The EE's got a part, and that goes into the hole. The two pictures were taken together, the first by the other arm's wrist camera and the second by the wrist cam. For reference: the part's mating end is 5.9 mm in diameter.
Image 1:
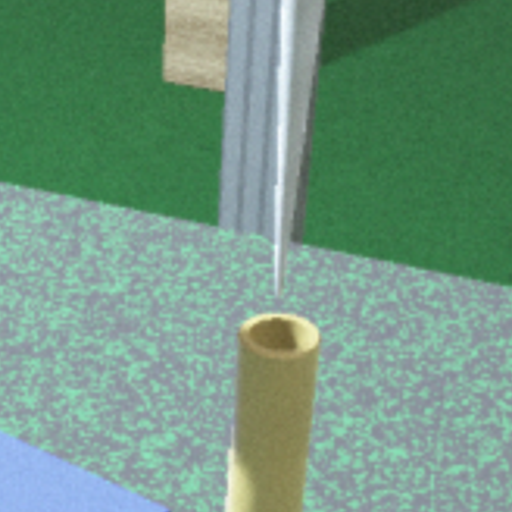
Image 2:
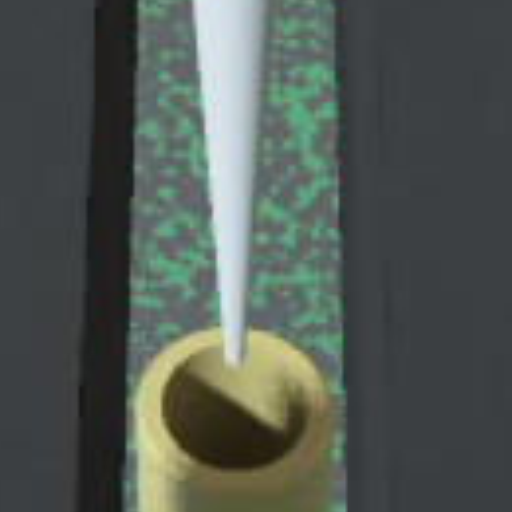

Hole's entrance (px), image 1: [279, 333]
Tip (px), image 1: [278, 294]
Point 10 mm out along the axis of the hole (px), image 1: [284, 273]
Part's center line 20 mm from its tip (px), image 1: [288, 165]
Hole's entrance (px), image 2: [234, 406]
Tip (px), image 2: [235, 357]
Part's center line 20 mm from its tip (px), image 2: [235, 161]
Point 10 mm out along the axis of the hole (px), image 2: [235, 316]
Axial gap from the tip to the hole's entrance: 6.8 mm
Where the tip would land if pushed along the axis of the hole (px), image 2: [234, 417]
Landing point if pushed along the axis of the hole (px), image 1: [274, 335]

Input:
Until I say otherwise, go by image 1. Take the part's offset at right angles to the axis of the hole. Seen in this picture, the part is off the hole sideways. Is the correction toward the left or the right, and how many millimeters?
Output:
Toward the right, 0.7 mm

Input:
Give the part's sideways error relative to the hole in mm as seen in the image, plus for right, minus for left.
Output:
-0.7 mm

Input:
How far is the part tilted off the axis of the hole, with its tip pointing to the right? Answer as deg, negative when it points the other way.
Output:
0
